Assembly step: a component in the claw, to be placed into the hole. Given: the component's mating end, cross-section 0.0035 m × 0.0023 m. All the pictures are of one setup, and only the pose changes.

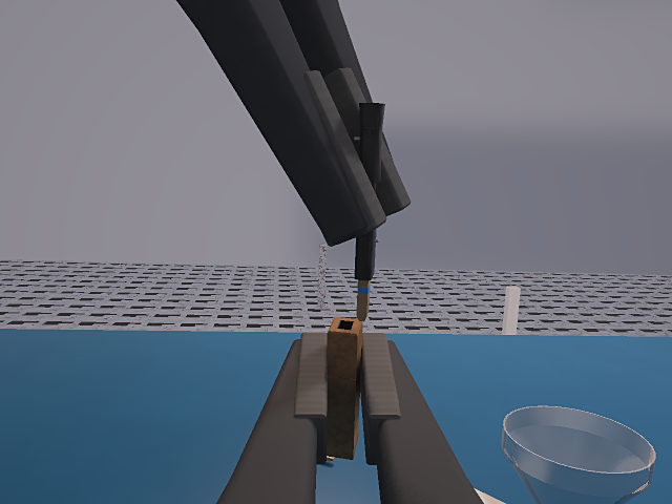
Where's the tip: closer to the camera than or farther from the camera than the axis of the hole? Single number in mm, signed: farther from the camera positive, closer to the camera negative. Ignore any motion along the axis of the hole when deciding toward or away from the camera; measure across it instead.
-0.5

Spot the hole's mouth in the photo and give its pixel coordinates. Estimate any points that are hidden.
[345, 325]

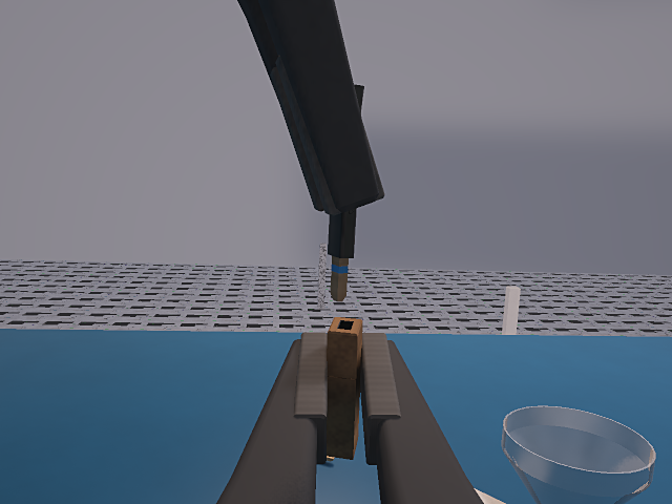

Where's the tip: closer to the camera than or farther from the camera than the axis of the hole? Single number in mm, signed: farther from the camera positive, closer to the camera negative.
+1.0

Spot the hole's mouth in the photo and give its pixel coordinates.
[345, 325]

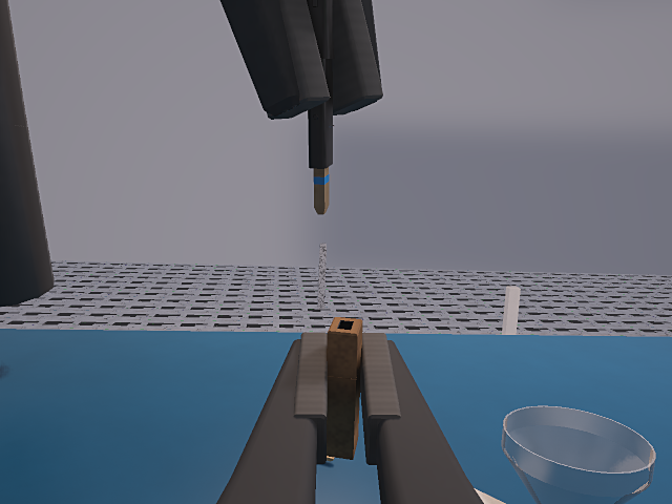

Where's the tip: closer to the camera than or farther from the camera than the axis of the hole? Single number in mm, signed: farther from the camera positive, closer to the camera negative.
+1.2

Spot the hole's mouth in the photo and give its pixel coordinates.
[345, 325]
